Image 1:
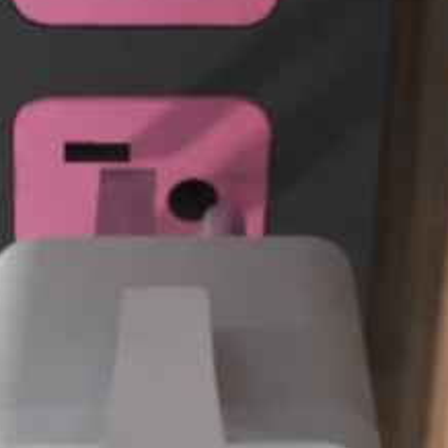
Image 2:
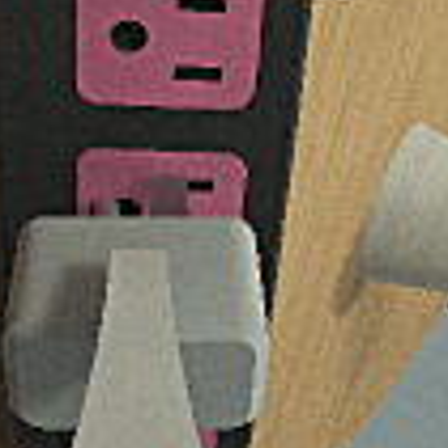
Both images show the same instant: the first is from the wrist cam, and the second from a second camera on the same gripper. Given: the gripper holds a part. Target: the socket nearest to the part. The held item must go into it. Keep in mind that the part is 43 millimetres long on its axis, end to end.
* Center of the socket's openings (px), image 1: [141, 200]
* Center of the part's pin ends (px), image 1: [173, 217]
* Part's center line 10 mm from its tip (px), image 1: [173, 276]
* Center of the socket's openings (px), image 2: [159, 212]
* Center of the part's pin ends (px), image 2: [137, 206]
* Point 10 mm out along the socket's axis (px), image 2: [157, 250]
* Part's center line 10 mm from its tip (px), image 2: [137, 242]
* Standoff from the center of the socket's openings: 0.7 mm
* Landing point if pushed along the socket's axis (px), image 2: [138, 203]
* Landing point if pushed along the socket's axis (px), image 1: [173, 214]
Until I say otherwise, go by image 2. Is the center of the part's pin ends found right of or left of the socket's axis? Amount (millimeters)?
Left, 3.7 mm
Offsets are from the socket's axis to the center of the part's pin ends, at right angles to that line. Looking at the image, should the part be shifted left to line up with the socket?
No
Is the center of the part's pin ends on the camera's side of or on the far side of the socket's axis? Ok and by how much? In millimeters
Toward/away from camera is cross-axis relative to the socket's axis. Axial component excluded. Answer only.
Camera's side, 1.8 mm
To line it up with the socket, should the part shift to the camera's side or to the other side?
the other side
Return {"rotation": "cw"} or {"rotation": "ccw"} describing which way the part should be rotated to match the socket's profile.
{"rotation": "cw"}
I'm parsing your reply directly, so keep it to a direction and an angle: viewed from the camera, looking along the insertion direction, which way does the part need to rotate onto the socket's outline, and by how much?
clockwise 2°
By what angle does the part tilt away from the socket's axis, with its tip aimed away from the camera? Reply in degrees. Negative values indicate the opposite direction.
+2
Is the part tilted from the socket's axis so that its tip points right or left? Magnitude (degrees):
Left, 2°
